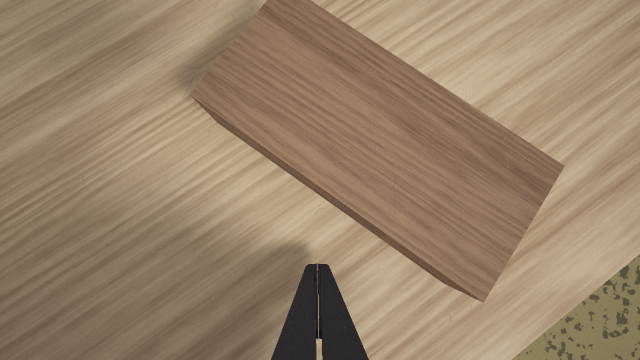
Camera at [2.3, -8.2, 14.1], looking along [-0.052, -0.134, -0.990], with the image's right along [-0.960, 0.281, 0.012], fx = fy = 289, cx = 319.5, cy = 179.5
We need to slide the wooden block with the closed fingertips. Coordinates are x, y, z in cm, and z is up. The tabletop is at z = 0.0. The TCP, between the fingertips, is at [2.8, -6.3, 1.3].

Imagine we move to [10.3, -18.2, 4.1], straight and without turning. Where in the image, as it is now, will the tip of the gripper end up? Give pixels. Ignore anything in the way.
[36, 25]

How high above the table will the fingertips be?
4.1 cm

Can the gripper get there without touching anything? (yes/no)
yes
